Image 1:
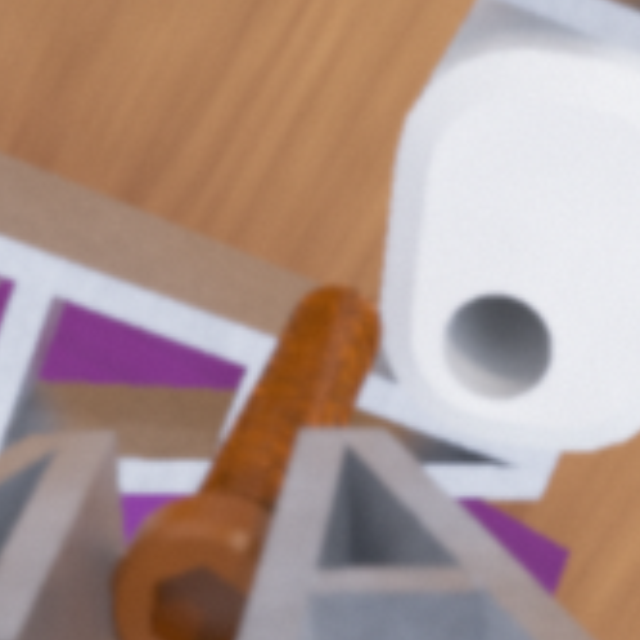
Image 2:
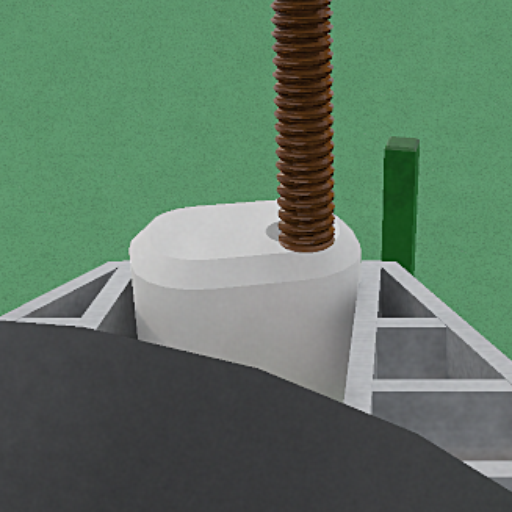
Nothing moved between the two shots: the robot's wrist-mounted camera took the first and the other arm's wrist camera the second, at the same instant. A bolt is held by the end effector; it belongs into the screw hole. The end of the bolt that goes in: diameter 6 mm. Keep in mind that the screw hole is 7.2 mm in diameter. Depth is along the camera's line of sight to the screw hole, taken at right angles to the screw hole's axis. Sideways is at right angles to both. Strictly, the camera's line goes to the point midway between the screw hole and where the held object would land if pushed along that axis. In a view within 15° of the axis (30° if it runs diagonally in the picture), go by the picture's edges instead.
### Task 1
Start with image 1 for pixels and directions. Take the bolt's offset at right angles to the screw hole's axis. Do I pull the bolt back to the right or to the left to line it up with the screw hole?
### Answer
right
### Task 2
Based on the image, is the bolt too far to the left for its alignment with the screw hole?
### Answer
Yes
